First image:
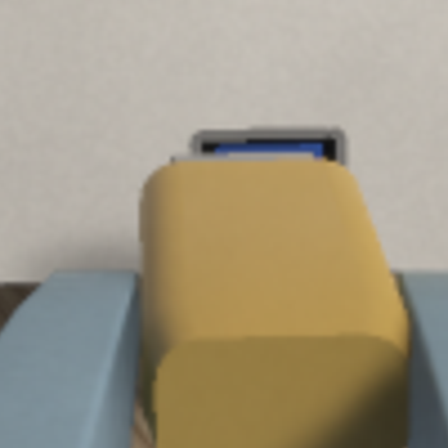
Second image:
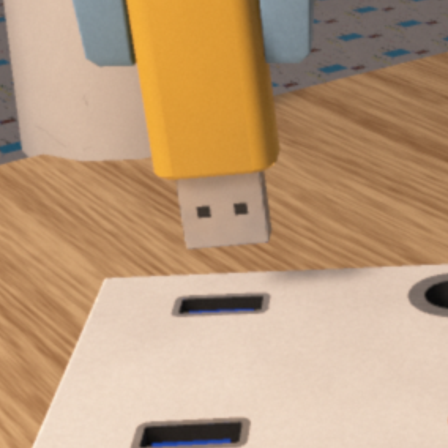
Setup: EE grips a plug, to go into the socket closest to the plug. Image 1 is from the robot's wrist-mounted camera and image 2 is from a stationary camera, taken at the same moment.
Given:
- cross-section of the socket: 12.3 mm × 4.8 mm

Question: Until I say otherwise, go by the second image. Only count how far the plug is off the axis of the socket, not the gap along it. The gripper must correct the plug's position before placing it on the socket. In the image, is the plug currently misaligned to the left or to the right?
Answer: To the right

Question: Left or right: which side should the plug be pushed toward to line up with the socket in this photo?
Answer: left

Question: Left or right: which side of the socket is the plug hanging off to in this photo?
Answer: right

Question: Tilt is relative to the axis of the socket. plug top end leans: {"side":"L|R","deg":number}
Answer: {"side":"L","deg":3.7}

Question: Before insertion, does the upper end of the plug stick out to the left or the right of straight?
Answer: left

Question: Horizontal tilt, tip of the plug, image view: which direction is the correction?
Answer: Left

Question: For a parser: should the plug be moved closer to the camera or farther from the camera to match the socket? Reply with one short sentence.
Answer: It should be moved farther from the camera.

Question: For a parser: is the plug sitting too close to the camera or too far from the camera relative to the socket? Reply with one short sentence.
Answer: It is too close to the camera.

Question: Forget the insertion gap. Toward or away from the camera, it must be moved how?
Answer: Away from the camera
